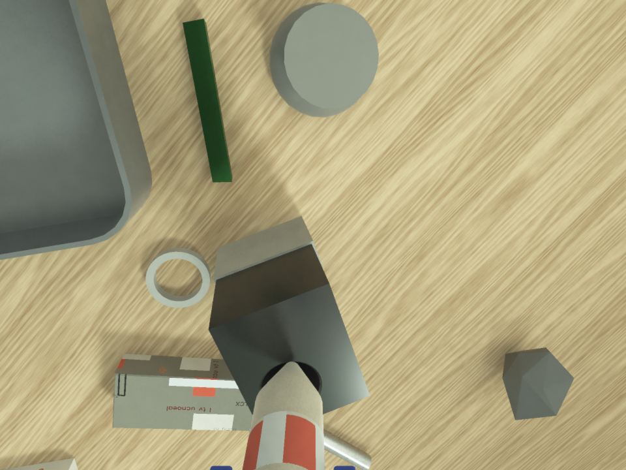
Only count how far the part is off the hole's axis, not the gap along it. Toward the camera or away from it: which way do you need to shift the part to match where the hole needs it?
Away

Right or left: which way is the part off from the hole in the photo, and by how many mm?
Right, 1.6 mm

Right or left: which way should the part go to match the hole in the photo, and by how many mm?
Left, 1.6 mm

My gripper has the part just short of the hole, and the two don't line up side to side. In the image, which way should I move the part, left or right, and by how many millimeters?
Left, 1.6 mm

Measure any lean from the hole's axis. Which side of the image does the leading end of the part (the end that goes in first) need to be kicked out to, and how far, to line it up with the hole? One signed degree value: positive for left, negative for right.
9°

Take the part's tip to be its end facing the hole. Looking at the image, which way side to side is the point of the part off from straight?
Right

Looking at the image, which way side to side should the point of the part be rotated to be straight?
Left

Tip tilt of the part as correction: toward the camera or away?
As correction, the tip should be tilted 2° toward the camera.
